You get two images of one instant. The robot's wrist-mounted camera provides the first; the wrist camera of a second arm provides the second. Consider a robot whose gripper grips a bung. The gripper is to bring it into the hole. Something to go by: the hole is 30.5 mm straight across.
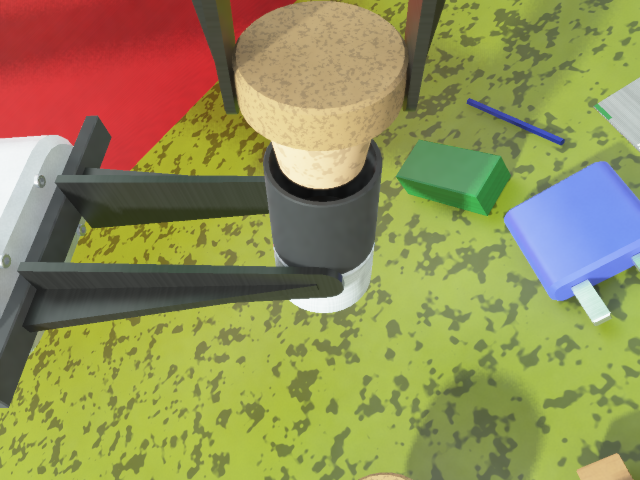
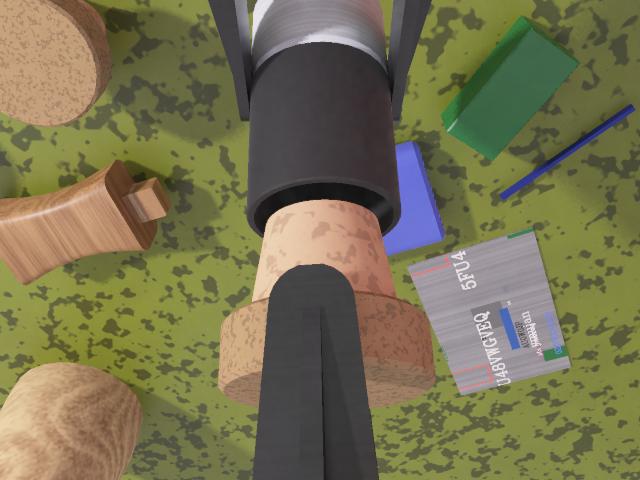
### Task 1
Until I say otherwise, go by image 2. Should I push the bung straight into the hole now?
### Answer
Yes. It's lined up and straight, so push it straight in.
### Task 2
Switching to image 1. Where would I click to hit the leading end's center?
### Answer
(321, 155)
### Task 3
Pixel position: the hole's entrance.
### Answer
(322, 159)
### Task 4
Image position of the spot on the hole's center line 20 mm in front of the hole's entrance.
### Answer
(322, 106)
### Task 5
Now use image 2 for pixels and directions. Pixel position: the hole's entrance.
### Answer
(324, 219)
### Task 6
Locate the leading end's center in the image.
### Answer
(322, 228)
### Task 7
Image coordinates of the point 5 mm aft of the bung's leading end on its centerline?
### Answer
(322, 248)
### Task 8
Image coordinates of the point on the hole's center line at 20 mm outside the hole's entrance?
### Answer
(326, 305)
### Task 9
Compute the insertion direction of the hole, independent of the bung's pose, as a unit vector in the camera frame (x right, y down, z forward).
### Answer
[-0.02, -0.89, 0.45]
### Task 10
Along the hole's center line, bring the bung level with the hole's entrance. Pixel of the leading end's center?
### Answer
(322, 218)
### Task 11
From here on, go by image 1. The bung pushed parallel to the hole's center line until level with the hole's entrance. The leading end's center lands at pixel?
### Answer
(321, 160)
